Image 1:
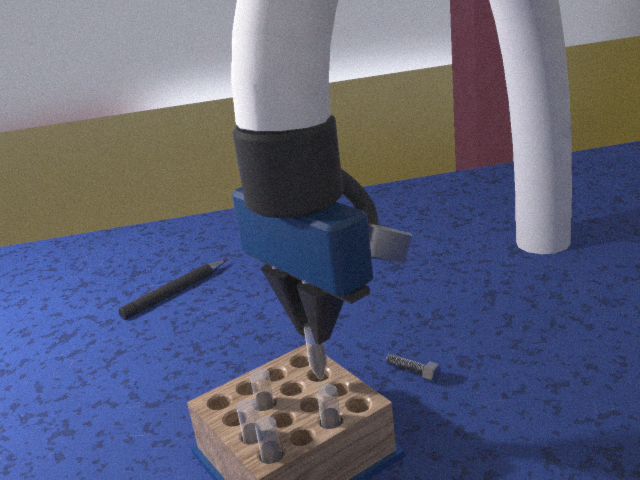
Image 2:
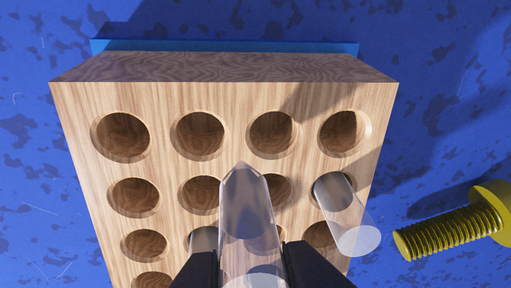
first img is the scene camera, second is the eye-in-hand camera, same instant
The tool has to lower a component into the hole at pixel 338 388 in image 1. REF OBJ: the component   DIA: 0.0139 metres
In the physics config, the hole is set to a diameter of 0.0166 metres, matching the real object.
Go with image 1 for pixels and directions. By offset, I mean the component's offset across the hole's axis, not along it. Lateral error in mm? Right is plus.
-12 mm
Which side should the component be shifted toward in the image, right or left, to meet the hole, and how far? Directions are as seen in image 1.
Right, 12 mm
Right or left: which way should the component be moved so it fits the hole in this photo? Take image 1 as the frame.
right
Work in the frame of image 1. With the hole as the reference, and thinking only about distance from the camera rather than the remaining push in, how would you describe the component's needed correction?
Closer to the camera
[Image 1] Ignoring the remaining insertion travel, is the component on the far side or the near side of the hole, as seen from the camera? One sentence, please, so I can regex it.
It is on the far side.
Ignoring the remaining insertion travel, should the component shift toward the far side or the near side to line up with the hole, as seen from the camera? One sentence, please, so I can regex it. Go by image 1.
It should shift toward the near side.
